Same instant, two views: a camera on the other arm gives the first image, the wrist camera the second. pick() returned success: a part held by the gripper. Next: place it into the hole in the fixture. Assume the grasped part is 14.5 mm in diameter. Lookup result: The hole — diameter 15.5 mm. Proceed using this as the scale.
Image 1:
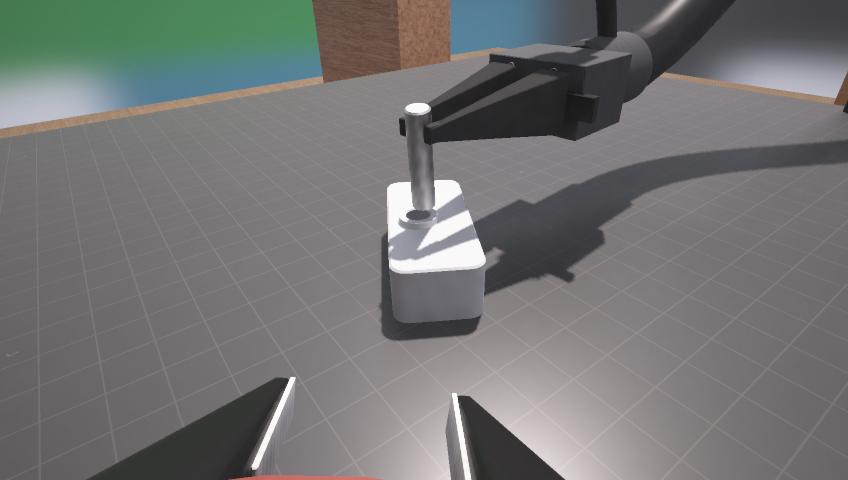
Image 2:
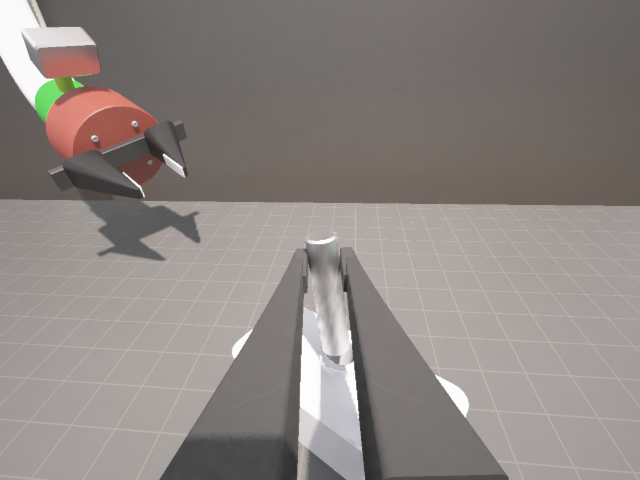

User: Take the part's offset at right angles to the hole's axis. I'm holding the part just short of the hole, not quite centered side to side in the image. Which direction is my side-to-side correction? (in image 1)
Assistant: Leftward.
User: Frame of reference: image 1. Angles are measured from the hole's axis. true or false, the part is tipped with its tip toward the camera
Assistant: false
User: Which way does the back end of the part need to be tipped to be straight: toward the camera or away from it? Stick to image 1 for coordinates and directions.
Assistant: The back end needs to be tipped away from the camera.
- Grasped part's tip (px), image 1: [424, 205]
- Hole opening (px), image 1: [417, 213]
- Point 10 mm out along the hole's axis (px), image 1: [417, 199]
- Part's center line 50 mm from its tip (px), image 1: [418, 131]
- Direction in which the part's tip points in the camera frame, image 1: [0.06, 0.76, 0.65]
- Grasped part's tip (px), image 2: [336, 347]
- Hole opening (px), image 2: [342, 351]
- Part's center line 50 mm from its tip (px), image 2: [324, 262]
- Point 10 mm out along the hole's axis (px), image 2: [342, 338]
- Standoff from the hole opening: 6.5 mm
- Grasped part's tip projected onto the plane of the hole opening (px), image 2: [336, 355]
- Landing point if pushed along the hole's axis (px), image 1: [424, 214]
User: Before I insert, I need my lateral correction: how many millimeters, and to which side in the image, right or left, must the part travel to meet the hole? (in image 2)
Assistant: 3.3 mm, right
